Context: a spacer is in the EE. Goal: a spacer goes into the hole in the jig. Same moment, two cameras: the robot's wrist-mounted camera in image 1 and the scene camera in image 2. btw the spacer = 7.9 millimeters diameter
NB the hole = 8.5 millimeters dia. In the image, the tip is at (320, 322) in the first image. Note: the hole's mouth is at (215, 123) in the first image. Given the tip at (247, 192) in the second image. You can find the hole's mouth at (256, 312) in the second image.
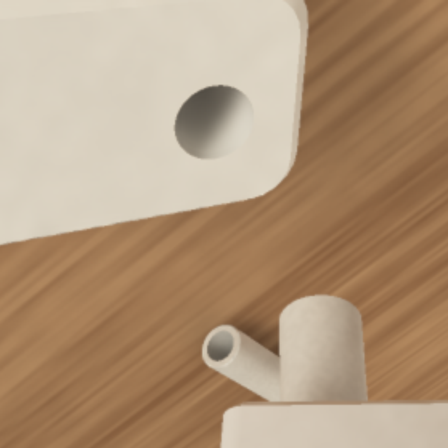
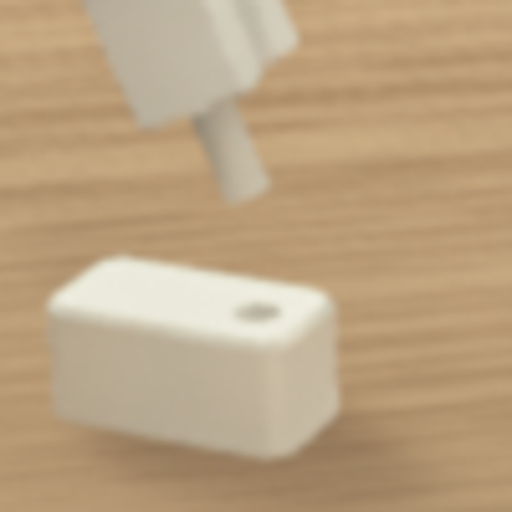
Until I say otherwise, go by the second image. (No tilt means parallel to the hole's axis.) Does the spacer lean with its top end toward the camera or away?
away
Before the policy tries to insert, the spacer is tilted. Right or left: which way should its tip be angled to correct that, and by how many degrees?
Left, 21 degrees
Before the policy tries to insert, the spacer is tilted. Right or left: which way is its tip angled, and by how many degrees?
Right, 21 degrees
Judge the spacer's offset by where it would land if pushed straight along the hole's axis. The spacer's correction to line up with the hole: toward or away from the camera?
Away
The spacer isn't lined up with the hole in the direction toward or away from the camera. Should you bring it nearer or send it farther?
Farther
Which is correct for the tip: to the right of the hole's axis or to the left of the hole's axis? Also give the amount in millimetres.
Left, 0.8 mm
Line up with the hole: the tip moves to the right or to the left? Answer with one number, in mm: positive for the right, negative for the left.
0.8
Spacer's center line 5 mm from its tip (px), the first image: (322, 364)
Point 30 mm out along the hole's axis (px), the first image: (334, 334)
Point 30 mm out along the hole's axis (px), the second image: (250, 148)
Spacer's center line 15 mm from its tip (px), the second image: (213, 112)
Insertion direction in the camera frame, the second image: [0.04, 0.97, 0.25]
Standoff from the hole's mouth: 24.0 mm
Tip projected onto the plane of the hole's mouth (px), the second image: (252, 325)
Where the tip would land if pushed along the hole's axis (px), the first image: (231, 163)
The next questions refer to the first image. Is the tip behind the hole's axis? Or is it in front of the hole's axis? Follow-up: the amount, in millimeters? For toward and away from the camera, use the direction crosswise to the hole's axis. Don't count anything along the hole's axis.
Behind, 5.5 mm
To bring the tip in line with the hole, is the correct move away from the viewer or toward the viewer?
Toward
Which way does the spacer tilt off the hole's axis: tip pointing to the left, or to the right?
Right
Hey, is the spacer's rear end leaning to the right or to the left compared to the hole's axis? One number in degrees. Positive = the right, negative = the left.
-21
